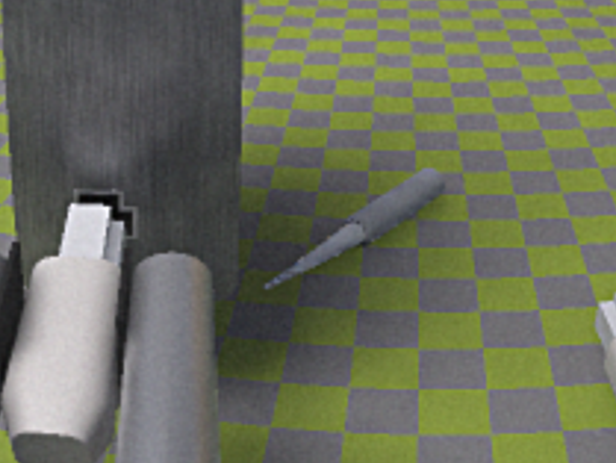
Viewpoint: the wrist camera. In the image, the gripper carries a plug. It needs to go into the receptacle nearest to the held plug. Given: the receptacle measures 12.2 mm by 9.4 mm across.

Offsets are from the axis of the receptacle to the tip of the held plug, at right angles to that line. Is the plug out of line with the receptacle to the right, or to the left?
left
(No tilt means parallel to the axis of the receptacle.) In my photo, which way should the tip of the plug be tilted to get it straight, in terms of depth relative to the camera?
Away from the camera
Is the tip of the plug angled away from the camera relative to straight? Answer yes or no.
no
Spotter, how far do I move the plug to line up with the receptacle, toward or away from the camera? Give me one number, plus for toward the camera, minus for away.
-1.8 mm
